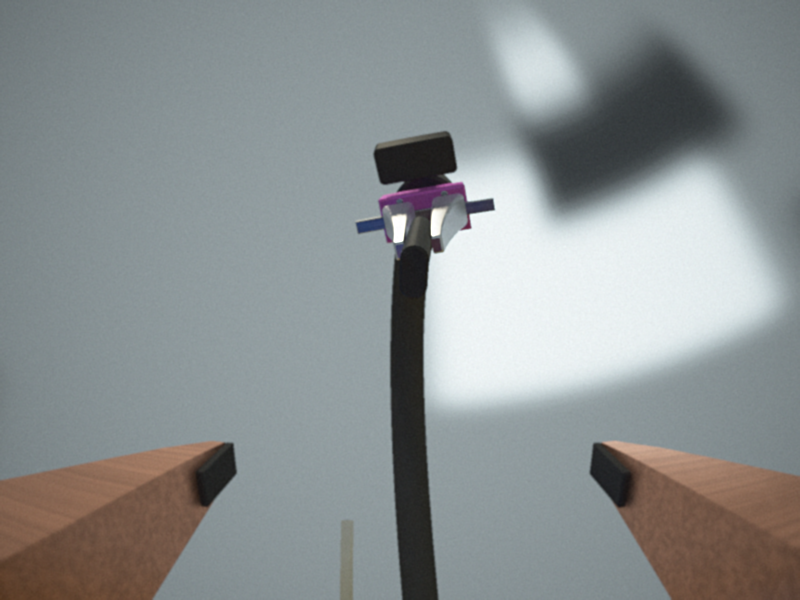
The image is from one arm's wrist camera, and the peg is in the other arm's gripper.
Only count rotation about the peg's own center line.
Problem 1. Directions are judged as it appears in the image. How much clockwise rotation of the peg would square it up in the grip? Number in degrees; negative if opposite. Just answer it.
-13

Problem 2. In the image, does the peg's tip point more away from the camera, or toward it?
toward
